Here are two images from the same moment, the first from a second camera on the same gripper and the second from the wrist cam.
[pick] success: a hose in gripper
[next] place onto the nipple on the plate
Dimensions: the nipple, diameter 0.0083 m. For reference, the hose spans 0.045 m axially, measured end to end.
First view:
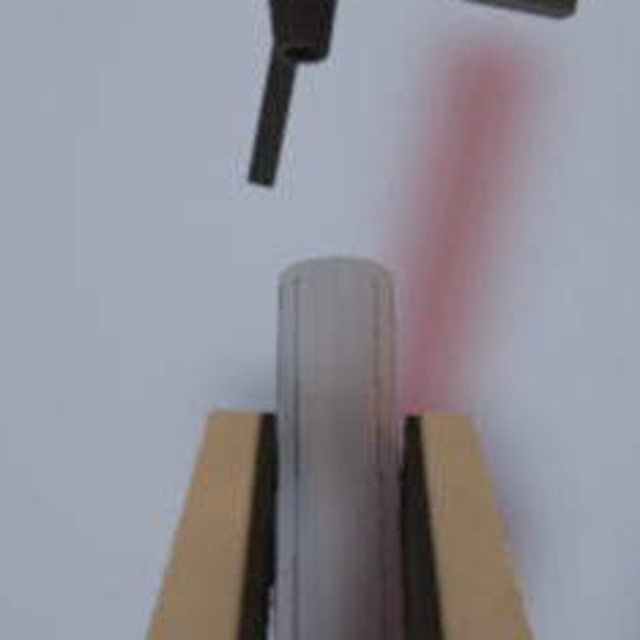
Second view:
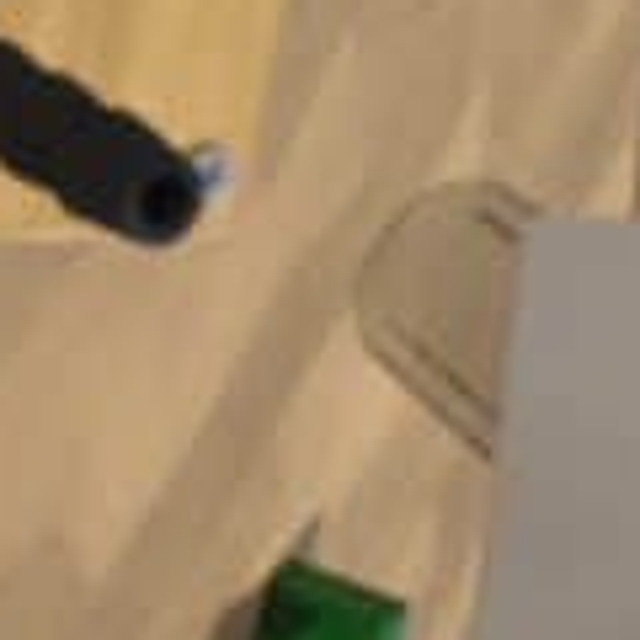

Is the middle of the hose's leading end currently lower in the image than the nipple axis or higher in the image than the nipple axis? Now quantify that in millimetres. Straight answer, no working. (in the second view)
5 mm higher
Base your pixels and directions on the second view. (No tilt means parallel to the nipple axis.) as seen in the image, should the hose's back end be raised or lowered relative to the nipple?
it should be raised.
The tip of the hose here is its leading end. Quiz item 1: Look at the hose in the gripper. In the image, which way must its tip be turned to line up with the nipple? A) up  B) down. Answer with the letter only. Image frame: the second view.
B
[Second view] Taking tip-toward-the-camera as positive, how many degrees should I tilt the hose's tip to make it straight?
7.6 degrees
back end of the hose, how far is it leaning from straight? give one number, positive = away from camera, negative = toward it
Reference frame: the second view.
-7.6°
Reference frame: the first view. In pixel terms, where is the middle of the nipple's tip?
(301, 53)
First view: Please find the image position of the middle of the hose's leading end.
(336, 277)
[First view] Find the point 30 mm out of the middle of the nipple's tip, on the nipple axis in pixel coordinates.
(295, 310)
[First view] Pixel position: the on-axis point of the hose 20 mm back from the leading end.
(338, 459)
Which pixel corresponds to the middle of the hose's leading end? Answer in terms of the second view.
(448, 279)
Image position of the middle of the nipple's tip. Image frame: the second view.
(164, 202)
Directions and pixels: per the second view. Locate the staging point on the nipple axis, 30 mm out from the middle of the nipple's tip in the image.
(468, 389)
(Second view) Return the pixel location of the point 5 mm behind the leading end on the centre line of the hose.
(495, 316)
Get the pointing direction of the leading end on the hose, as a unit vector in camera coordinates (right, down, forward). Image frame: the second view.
[-0.59, -0.49, 0.64]
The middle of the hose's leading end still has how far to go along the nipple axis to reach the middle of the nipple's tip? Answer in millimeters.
26 mm
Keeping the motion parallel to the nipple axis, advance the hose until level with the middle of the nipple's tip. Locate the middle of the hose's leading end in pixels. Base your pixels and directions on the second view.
(188, 129)
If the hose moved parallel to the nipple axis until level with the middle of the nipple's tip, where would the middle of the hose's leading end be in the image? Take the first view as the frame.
(338, 63)
